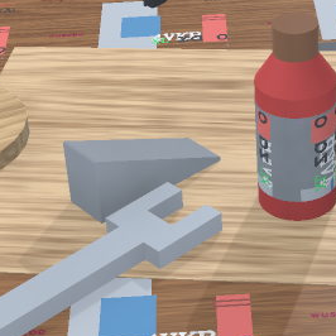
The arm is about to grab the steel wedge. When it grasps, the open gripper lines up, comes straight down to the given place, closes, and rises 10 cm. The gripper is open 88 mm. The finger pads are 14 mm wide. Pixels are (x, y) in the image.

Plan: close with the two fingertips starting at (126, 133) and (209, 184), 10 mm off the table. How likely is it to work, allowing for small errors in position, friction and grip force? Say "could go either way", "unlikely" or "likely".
could go either way
